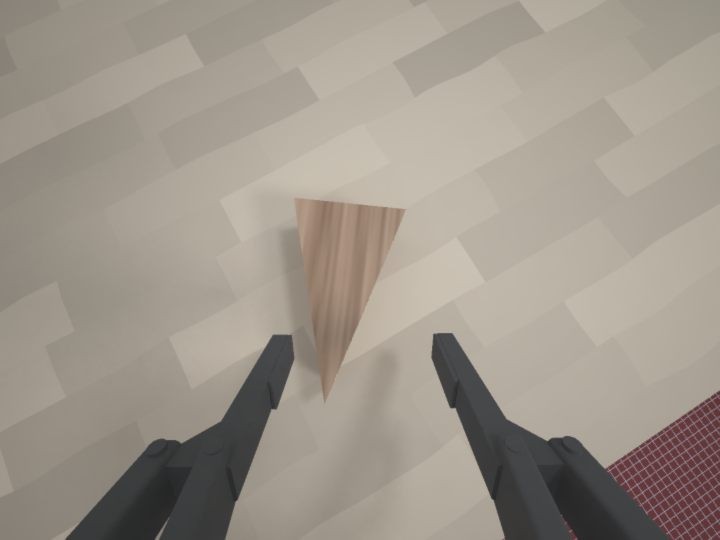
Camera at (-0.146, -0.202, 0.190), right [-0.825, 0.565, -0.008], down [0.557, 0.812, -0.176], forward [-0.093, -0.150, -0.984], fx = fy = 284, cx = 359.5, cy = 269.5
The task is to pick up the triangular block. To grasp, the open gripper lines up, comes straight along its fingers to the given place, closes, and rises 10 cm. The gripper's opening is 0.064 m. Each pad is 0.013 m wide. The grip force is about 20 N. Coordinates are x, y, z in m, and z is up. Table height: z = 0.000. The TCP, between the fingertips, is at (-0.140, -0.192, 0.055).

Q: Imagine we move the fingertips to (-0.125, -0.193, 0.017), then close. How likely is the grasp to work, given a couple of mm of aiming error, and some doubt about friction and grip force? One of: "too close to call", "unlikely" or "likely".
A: likely
